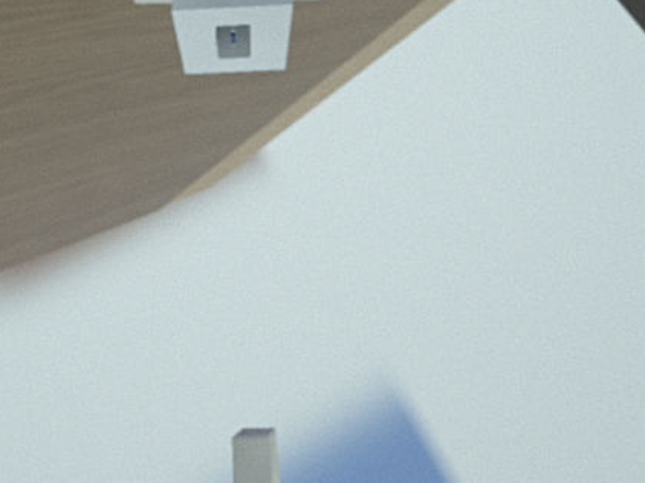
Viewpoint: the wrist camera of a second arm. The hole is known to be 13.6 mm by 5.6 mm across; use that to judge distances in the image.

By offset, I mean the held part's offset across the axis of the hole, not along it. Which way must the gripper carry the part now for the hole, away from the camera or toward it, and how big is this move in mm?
Toward the camera, 2.2 mm.

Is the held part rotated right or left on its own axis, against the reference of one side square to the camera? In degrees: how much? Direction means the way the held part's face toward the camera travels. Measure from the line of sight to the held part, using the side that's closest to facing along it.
left, 5°

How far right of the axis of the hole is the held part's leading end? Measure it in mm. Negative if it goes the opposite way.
0.2
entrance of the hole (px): (233, 42)
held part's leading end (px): (254, 431)
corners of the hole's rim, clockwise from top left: (214, 26), (250, 24), (250, 57), (217, 59)
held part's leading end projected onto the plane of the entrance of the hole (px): (234, 47)
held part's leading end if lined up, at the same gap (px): (253, 432)
